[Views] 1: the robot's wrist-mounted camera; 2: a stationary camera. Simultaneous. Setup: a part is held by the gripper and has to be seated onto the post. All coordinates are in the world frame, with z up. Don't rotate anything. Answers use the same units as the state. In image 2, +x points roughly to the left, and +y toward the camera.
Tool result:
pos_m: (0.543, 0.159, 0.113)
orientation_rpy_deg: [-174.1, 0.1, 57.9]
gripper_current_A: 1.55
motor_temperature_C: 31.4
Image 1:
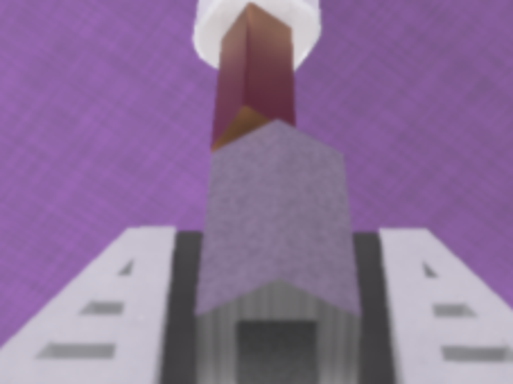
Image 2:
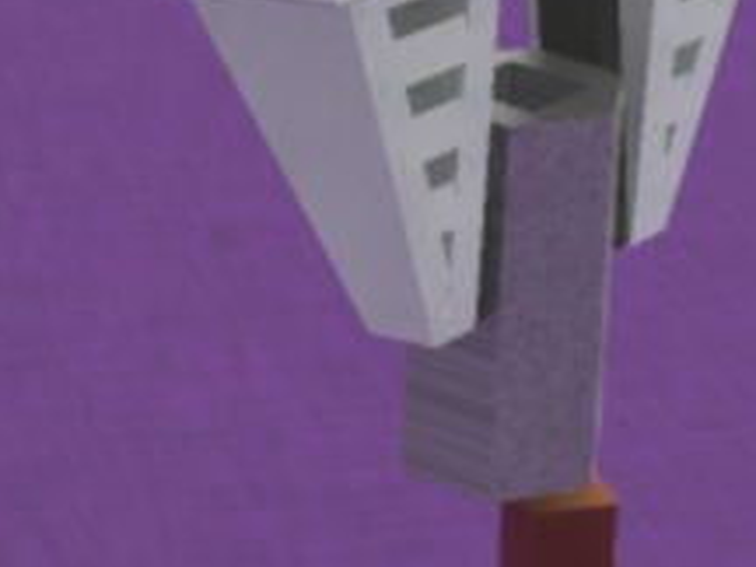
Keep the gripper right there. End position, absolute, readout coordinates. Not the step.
(0.543, 0.159, 0.113)
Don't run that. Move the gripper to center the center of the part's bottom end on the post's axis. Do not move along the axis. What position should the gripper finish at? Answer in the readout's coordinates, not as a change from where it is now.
(0.539, 0.159, 0.113)
